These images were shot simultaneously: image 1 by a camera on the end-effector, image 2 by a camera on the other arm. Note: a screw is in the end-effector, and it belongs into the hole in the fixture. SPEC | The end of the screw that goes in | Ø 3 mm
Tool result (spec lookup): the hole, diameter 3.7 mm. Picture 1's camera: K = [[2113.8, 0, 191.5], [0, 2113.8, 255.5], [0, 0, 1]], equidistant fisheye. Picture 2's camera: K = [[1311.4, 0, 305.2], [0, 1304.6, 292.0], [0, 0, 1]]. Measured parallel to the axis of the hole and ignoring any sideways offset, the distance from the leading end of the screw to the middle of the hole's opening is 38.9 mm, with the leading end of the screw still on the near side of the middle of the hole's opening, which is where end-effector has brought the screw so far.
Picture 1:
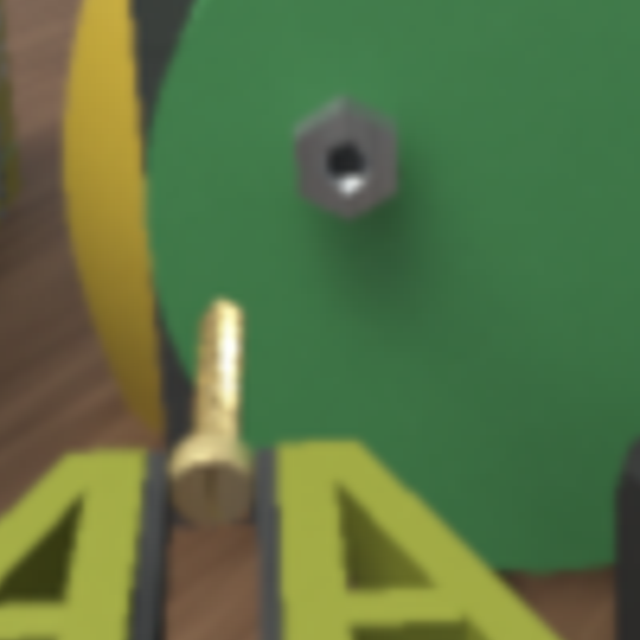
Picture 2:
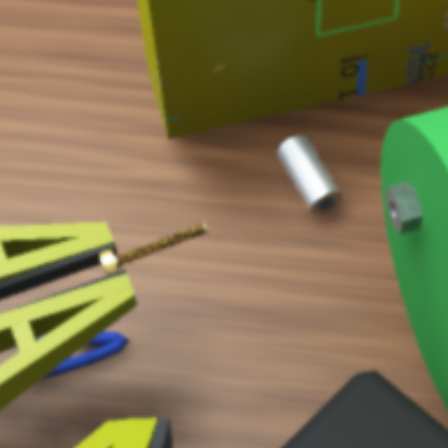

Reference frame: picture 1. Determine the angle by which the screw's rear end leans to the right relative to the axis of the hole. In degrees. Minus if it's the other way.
3.4

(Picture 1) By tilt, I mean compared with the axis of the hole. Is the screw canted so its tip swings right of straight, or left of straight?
Left
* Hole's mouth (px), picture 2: (393, 210)
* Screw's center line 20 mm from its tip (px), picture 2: (116, 261)
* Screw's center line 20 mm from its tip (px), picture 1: (213, 470)
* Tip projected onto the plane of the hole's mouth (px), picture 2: (380, 179)
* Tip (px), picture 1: (223, 320)
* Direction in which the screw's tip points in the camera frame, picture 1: [0.04, -0.45, 0.89]
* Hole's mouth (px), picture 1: (346, 164)
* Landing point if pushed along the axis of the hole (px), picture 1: (256, 165)
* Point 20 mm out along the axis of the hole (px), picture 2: (303, 235)

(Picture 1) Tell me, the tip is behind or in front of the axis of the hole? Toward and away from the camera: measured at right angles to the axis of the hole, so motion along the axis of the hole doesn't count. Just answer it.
Behind

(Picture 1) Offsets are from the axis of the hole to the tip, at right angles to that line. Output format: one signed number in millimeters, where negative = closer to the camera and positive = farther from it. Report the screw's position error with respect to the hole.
1
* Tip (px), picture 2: (206, 227)

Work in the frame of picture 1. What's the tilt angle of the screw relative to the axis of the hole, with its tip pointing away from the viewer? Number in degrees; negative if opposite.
-7.1

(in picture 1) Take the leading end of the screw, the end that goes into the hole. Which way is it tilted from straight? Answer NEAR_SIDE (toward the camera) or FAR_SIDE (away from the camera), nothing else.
NEAR_SIDE
